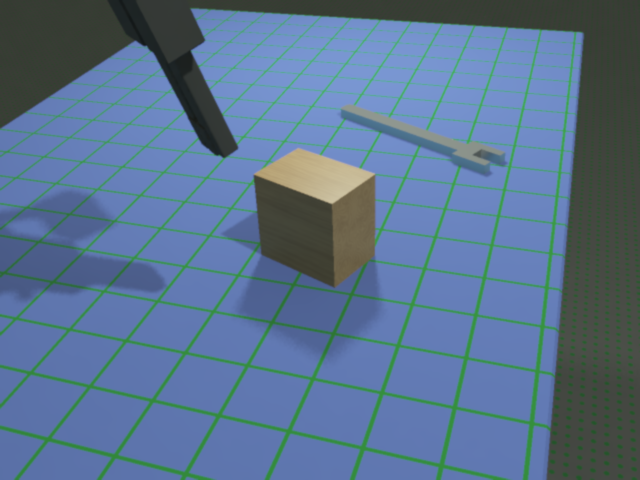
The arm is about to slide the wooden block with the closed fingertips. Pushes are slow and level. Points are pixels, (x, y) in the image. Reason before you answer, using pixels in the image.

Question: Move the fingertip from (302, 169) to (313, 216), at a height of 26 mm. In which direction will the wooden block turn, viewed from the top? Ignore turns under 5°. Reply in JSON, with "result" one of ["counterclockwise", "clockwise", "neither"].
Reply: Center of mass: (316, 216)
The line of the push goes through the center of mass.
The fingertip meets that side 46° from head-on, so it slides along it, and the force ends up right of the center of mass.
That turns it counterclockwise.
Answer: {"result": "counterclockwise"}
